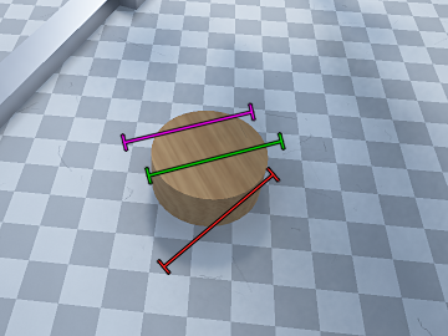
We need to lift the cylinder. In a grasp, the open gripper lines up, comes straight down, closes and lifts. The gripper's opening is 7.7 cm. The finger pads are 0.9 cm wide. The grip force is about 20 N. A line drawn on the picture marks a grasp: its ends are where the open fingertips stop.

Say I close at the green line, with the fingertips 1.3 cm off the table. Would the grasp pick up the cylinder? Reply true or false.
true
